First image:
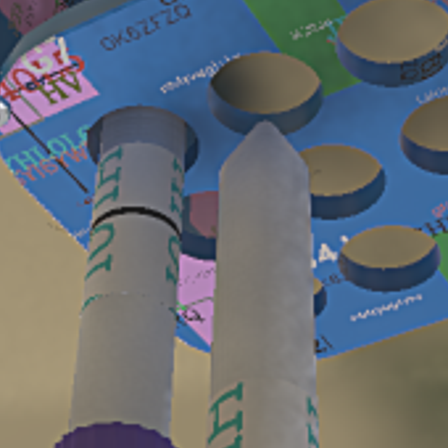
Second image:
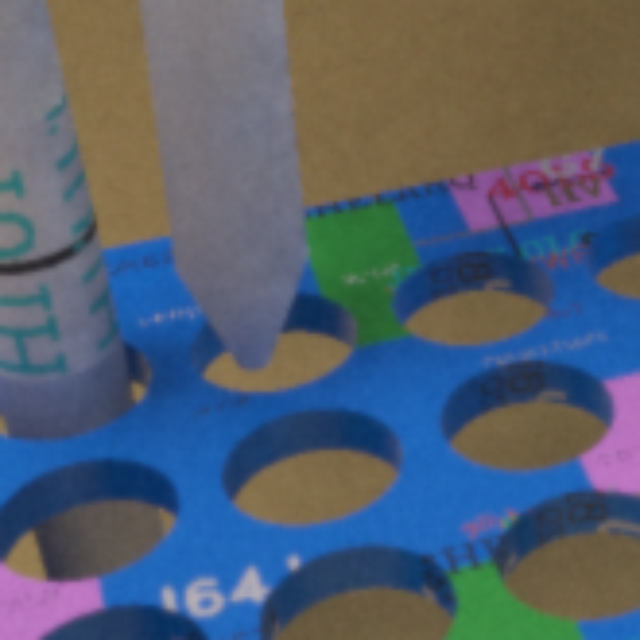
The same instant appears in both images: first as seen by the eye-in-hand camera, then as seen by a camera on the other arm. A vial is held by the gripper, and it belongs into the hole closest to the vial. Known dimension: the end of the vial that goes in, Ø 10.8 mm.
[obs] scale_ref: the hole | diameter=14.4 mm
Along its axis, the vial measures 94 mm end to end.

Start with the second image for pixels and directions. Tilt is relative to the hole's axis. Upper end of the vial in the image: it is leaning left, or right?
right
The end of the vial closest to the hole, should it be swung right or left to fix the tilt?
It should be swung right.
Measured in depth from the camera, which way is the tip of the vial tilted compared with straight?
Toward the camera
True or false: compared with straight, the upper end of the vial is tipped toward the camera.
False
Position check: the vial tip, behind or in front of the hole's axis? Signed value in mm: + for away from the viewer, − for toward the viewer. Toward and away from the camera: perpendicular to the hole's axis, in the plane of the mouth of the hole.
-4
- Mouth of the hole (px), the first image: (265, 96)
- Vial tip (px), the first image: (265, 129)
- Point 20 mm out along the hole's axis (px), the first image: (265, 218)
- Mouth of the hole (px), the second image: (274, 340)
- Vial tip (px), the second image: (254, 362)
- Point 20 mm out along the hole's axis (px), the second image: (240, 142)
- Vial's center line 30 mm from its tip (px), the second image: (214, 26)
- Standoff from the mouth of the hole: 1 mm
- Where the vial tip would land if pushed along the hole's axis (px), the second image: (256, 373)
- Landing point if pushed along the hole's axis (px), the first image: (265, 123)
